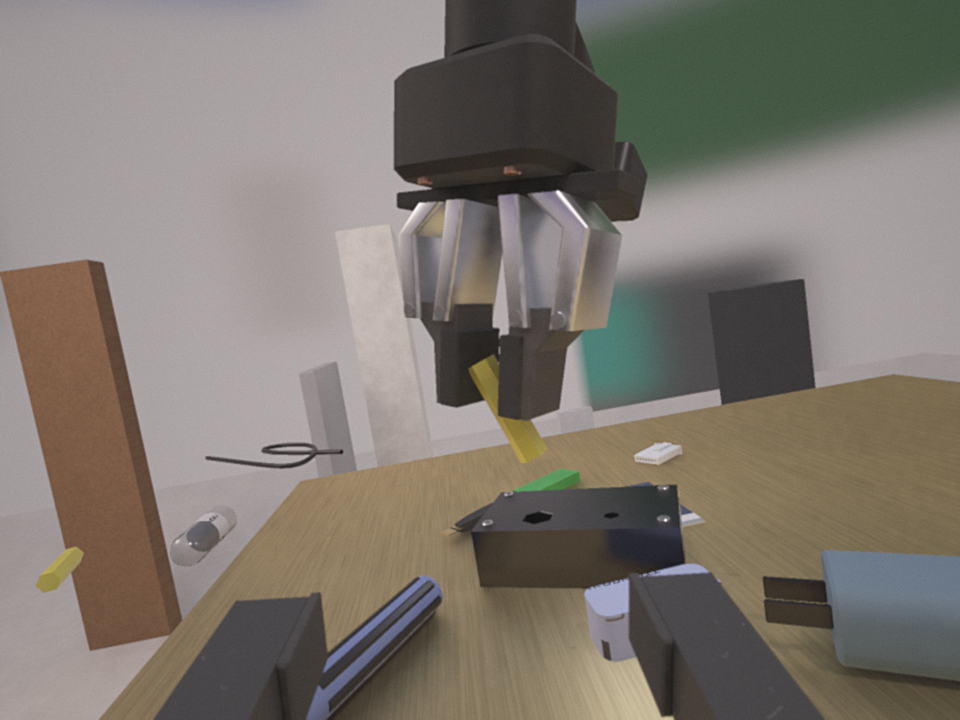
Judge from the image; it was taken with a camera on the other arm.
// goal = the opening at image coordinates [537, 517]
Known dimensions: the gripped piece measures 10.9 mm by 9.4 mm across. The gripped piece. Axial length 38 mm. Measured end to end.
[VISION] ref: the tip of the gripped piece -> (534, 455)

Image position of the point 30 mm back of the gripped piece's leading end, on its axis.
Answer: (492, 382)
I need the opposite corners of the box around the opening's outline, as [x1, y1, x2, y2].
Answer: [523, 511, 552, 523]
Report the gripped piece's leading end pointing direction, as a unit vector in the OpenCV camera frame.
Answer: [0.50, 0.87, -0.01]
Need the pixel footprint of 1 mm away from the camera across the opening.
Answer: 1.0
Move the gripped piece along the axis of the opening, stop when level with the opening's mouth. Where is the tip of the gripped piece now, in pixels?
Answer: (547, 538)
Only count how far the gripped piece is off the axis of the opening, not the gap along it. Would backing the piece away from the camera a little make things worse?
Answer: No
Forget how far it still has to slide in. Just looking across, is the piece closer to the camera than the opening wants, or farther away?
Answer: closer
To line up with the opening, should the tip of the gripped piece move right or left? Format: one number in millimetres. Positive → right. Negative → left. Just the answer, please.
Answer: -2.3
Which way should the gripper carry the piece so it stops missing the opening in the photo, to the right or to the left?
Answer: It should carry it to the left.
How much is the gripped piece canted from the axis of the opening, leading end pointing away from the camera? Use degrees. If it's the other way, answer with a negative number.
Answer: -5
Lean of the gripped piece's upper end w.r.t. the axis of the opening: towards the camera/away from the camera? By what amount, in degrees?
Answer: Away, 5°
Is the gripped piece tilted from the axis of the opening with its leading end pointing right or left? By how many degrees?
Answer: Right, 21°
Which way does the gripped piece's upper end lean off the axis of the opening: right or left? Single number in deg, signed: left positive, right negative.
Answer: 21
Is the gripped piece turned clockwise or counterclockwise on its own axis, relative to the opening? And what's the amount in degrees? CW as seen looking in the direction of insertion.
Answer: Clockwise, 18°
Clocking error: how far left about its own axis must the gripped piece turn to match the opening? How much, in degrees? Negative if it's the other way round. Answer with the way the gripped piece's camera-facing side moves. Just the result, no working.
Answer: -18
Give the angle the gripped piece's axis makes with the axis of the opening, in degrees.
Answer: 22°
